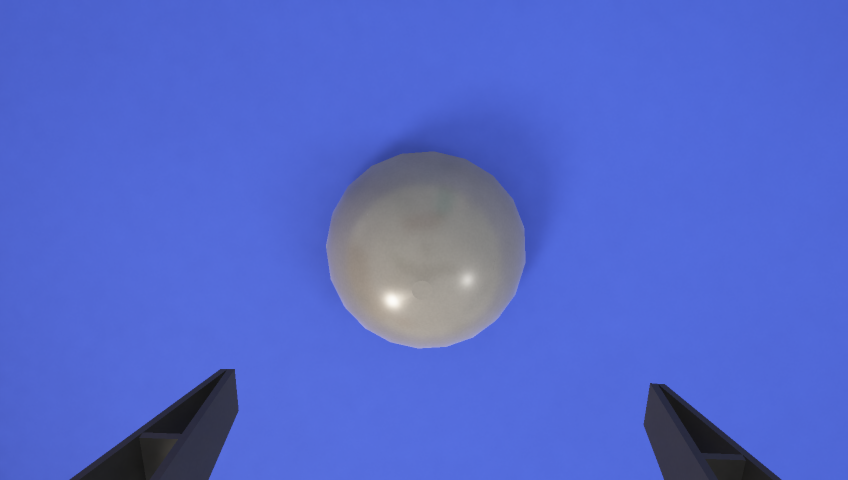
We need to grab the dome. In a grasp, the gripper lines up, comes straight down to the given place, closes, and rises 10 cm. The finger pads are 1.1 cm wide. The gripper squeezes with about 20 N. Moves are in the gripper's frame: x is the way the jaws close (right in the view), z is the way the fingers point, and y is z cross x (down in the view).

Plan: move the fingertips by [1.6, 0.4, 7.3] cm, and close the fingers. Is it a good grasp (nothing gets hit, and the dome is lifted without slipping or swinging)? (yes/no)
no

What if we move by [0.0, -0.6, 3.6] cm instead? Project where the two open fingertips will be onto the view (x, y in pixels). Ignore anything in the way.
[274, 296] and [613, 306]
